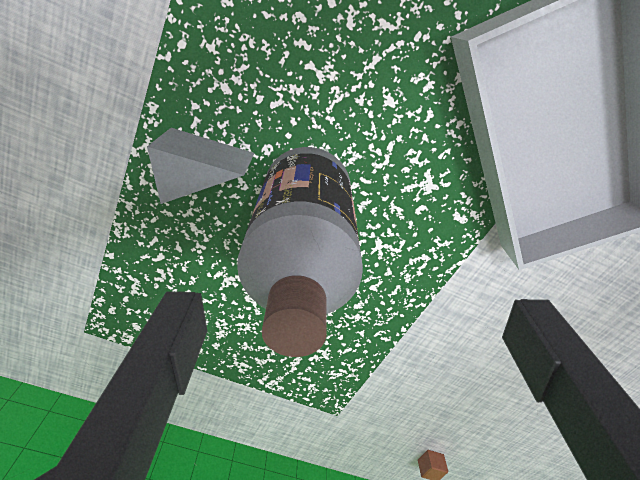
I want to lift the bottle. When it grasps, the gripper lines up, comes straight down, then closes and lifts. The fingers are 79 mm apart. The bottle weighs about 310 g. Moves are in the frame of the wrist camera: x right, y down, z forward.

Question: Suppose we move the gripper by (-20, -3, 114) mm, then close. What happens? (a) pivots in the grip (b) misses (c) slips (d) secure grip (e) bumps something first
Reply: d

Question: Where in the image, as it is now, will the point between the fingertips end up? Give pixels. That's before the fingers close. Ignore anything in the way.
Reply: (300, 269)
